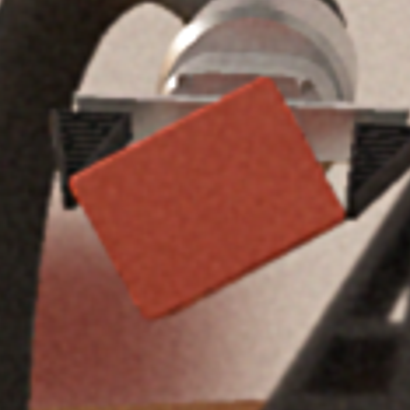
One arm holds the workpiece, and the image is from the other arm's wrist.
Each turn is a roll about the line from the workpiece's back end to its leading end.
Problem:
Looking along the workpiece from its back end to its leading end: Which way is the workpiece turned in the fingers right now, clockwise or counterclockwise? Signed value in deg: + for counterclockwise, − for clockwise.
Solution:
-30.5
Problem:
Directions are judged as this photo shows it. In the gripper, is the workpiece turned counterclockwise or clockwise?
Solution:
counterclockwise
